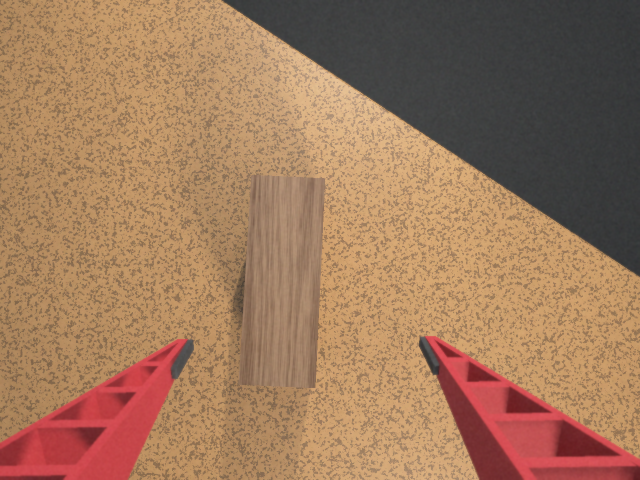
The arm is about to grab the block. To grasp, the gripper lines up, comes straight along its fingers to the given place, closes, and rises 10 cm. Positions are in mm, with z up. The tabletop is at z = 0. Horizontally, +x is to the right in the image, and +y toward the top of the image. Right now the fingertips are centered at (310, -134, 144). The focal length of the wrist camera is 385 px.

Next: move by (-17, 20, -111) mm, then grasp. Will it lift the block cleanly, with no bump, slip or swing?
Yes.

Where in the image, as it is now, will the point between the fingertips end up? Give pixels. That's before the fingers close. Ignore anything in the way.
(286, 280)

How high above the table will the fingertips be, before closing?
33 mm

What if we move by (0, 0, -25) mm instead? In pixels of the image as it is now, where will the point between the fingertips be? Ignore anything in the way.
(308, 331)

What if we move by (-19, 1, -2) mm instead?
(257, 339)
